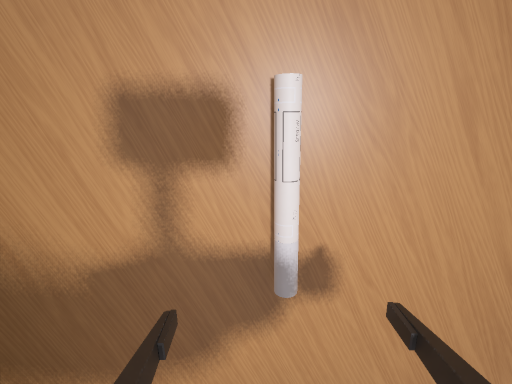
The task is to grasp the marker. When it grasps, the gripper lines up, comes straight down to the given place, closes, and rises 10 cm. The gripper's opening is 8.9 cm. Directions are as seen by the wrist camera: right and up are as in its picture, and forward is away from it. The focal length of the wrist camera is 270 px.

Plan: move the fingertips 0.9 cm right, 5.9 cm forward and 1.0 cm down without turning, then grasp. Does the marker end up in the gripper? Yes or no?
No

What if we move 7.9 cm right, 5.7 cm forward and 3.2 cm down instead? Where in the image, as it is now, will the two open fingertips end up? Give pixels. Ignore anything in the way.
(327, 325) and (466, 320)

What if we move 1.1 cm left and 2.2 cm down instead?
(151, 367) and (360, 359)

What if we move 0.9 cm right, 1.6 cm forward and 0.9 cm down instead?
(206, 319) and (389, 313)

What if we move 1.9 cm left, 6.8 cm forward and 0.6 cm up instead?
(178, 260) and (310, 256)

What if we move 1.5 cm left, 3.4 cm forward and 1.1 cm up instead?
(168, 267) and (329, 262)

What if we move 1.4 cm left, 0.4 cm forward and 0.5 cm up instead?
(148, 301) and (350, 294)

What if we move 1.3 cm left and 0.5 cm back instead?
(142, 321) and (360, 313)
